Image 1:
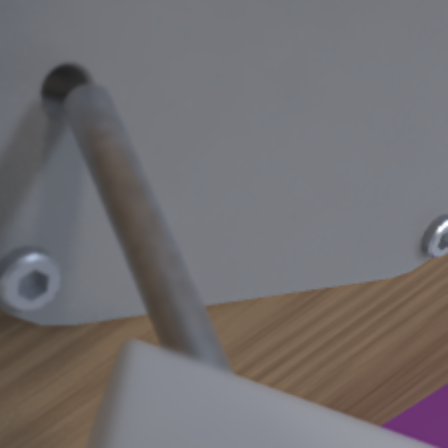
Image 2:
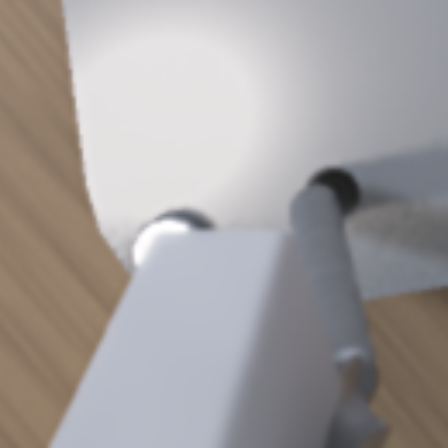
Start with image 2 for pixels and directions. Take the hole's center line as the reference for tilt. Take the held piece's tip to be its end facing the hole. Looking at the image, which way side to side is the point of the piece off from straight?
Left

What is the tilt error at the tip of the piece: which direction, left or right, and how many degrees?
Left, 20°

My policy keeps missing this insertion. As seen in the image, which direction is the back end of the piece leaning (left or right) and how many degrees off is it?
Right, 20 degrees

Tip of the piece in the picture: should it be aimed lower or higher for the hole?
lower

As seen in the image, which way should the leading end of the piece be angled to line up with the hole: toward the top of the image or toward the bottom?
bottom
